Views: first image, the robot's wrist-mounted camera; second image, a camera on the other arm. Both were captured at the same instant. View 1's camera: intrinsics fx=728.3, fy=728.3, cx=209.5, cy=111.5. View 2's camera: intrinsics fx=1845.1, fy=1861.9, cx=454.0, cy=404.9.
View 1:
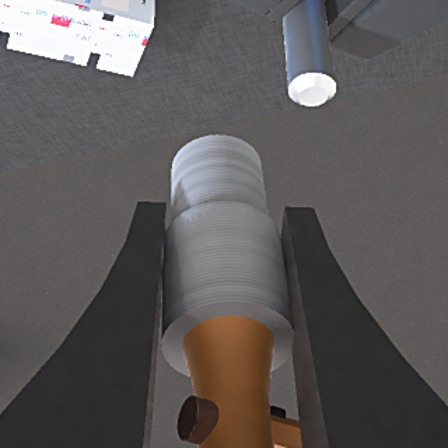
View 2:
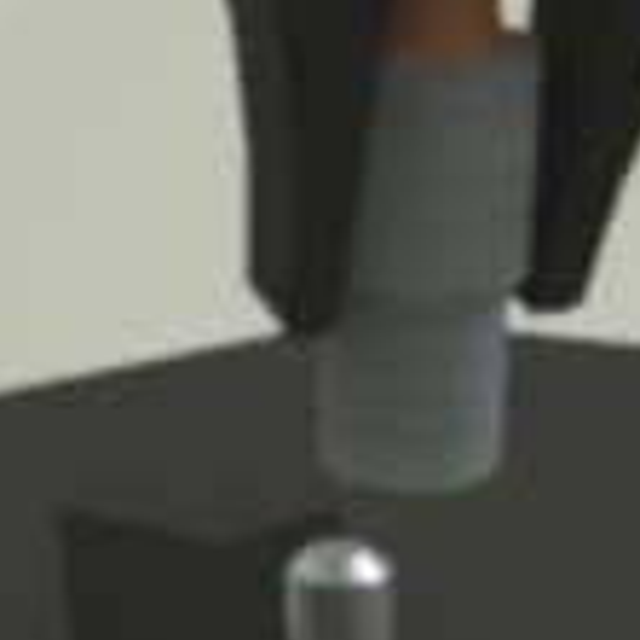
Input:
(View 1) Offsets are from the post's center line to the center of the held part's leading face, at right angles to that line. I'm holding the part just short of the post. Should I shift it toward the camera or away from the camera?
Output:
I should shift it toward the camera.
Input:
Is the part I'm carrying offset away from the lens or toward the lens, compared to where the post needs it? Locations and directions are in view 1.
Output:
It's offset away from the lens.
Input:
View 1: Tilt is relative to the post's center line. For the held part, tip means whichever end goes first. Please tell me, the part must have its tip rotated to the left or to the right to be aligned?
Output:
To the right.
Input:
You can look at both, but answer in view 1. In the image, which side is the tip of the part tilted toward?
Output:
Left
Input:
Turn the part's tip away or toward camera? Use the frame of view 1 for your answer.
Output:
toward
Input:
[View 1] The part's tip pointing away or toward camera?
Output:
away
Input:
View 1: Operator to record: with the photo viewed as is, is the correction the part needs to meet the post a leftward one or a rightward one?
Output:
Rightward
